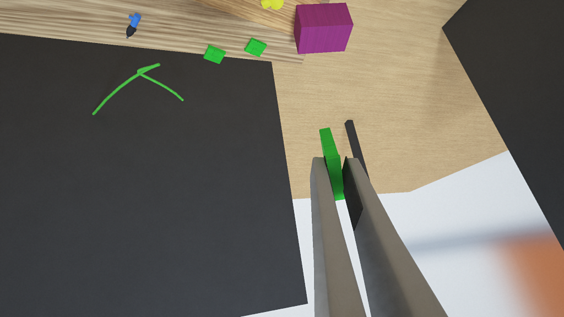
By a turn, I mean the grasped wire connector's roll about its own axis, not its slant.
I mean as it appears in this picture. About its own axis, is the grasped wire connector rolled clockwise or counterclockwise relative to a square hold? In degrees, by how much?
15.3° counterclockwise
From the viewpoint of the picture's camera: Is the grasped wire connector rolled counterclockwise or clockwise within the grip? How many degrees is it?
15.3° counterclockwise
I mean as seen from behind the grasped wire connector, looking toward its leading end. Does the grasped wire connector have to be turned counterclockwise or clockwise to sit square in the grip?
clockwise
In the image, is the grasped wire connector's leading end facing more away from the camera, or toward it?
away
